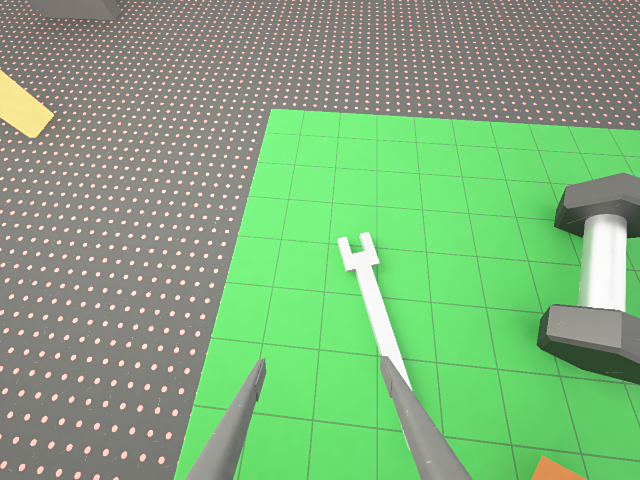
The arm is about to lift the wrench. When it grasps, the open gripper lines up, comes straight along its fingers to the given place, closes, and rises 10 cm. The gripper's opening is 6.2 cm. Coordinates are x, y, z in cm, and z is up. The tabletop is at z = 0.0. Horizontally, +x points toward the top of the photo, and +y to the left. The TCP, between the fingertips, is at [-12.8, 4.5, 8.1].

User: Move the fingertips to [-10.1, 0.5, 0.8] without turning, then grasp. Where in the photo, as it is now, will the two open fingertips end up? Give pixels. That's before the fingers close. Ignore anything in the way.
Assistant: [332, 320] and [402, 318]

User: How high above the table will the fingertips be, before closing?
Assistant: 0.8 cm

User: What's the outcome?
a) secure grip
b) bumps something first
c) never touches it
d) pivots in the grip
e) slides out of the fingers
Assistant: a

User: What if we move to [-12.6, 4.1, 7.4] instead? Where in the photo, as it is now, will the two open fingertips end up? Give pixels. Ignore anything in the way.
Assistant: [275, 359] and [383, 356]

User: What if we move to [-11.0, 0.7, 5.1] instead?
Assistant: [332, 330] and [421, 327]
